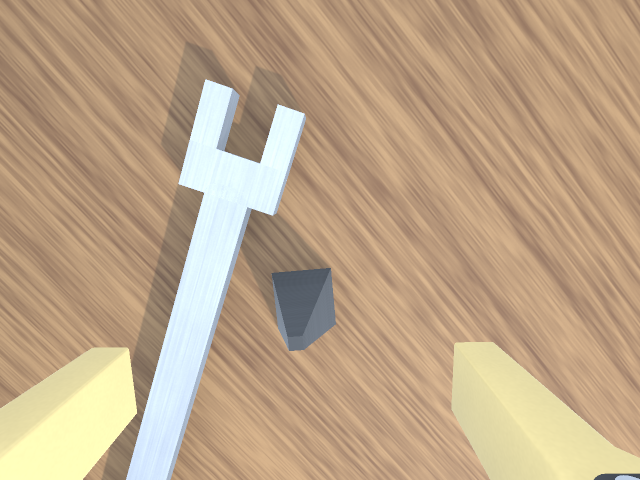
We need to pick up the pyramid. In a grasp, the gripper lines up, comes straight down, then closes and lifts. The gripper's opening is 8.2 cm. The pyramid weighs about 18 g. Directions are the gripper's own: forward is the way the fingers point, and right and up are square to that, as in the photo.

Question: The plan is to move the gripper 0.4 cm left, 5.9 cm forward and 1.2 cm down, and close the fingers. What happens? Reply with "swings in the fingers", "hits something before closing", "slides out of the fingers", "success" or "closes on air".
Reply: success

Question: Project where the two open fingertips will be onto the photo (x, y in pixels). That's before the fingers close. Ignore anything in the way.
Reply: (202, 328) and (390, 325)

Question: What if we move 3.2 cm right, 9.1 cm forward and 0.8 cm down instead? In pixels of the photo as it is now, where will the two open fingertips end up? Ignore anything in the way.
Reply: (291, 294) and (449, 291)

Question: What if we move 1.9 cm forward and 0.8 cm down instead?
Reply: (170, 370) and (428, 366)
